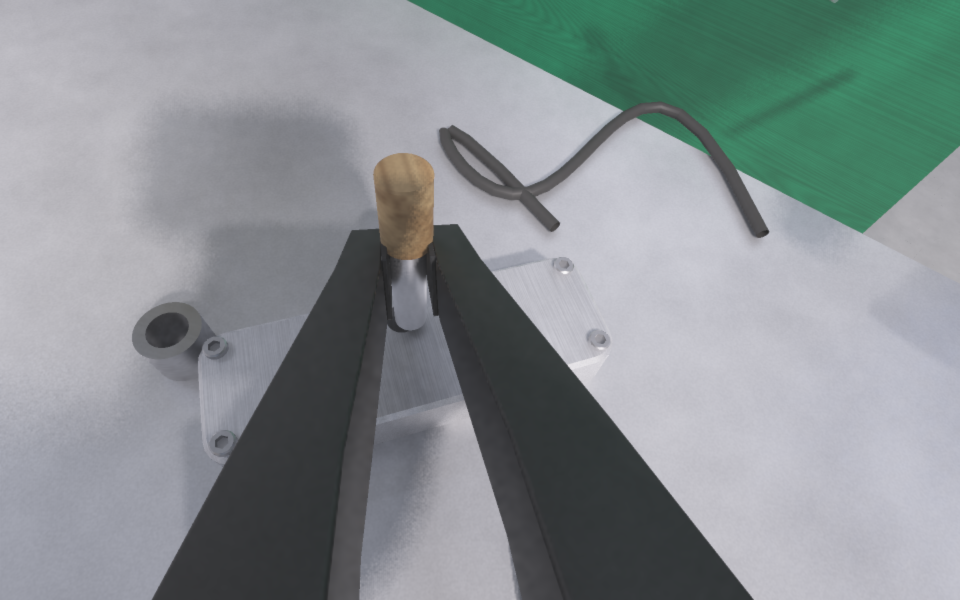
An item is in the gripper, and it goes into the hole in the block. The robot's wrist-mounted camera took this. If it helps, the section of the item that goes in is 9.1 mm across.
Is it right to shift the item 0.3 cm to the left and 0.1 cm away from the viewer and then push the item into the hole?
Yes. It's already straight, so go ahead.
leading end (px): (410, 316)
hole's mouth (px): (402, 318)
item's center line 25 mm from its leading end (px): (408, 264)
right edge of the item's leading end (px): (426, 315)
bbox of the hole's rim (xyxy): [386, 305, 417, 332]
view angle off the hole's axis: 29 degrees
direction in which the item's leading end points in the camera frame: [-0.09, 0.55, 0.83]
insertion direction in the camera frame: [-0.07, 0.52, 0.85]
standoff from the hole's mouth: 0.3 cm
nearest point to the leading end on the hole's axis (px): (401, 314)
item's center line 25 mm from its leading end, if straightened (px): (406, 267)
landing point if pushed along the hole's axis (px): (411, 321)
